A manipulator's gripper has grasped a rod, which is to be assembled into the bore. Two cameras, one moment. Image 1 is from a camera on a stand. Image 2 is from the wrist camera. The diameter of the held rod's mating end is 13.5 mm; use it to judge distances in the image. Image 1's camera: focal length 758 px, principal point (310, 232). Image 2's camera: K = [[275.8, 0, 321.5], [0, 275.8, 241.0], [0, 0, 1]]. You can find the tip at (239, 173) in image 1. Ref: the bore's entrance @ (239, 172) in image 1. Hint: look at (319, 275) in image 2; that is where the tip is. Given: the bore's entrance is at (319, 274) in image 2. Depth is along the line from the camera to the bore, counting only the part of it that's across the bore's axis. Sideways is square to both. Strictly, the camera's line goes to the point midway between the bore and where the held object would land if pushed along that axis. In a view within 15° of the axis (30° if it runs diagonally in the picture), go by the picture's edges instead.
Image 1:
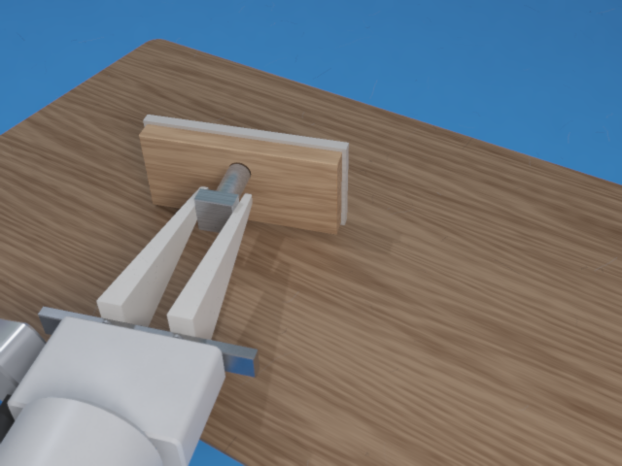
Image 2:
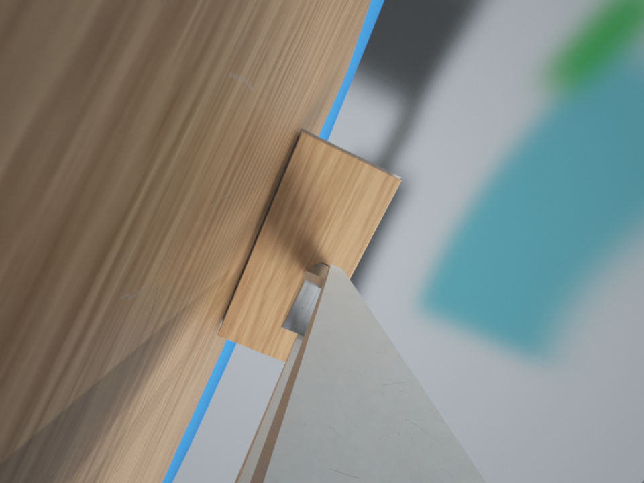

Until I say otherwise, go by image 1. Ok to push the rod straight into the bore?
Yes. It's lined up and straight, so slide it straight in.
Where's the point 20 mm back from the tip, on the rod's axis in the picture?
(227, 195)
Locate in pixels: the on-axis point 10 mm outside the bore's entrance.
(234, 182)
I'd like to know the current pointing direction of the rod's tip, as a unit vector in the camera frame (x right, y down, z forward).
[0.25, -0.66, 0.71]
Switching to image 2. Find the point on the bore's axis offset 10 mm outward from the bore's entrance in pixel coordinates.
(319, 282)
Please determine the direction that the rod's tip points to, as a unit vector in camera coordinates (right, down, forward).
[0.00, -0.26, 0.97]
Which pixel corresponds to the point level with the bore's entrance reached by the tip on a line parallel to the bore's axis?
(319, 274)
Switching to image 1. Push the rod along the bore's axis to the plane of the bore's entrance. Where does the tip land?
(239, 172)
